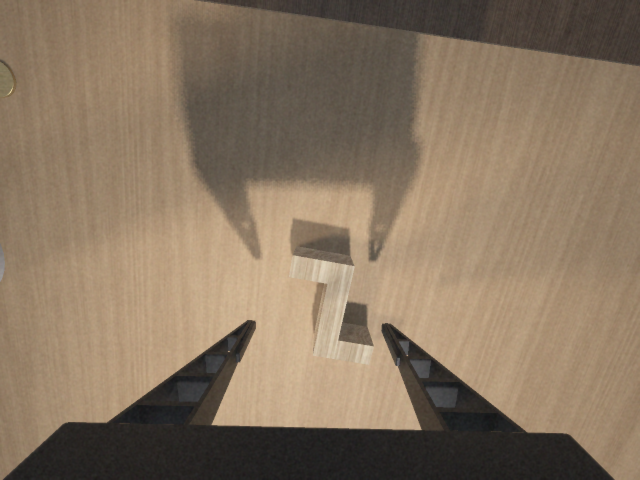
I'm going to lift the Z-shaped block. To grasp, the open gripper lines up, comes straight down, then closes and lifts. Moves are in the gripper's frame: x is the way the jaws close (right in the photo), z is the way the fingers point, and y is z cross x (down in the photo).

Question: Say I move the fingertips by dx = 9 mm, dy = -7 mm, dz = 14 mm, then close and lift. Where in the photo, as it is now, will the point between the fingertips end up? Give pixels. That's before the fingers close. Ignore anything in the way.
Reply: [331, 307]

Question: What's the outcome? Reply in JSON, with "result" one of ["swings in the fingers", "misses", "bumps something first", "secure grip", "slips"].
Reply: {"result": "misses"}

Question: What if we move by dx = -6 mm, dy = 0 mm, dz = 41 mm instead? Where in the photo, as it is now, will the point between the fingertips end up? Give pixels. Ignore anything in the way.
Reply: [311, 298]

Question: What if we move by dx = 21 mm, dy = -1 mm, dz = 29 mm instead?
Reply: [345, 305]
